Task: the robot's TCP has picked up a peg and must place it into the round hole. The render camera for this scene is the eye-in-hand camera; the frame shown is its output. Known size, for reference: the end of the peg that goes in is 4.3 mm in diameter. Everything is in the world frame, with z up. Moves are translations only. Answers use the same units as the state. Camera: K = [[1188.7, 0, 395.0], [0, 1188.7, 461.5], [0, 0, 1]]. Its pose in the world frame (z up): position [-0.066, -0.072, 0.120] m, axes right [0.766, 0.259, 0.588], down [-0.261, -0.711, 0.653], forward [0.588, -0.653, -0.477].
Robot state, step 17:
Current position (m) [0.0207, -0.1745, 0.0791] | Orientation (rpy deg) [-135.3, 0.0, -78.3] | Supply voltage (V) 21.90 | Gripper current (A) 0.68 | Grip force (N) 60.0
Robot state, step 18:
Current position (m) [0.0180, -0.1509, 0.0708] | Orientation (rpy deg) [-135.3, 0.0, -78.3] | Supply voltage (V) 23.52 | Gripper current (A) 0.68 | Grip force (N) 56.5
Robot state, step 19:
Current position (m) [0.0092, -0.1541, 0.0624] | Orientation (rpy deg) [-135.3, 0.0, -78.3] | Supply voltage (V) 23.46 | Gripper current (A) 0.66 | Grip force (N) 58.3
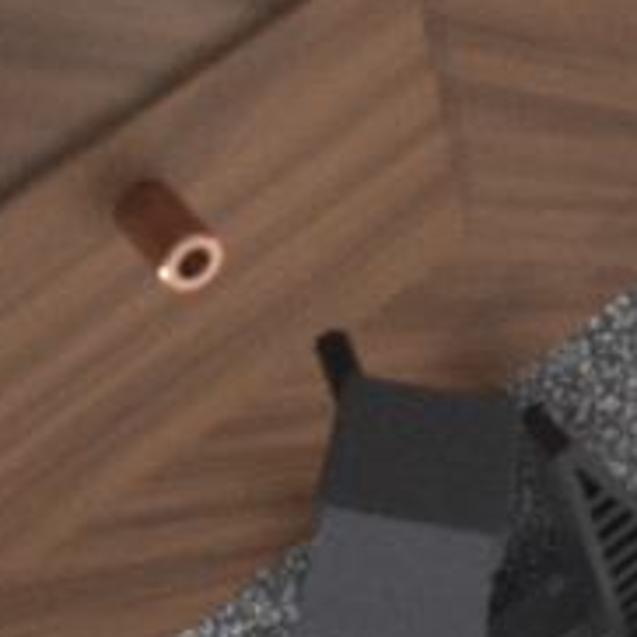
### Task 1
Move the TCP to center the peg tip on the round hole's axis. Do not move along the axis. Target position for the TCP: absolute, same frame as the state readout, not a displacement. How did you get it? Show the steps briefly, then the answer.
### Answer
Now at [0.0092, -0.1541, 0.0624]
Move by [-0.0059, -0.0021, 0.0000]
x: 0.0092 - 0.0059 = 0.0033
y: -0.1541 - 0.0021 = -0.1562
z: 0.0624 + 0.0000 = 0.0624
Answer: [0.0033, -0.1562, 0.0624]
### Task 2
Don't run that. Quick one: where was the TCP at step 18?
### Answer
[0.0180, -0.1509, 0.0708]
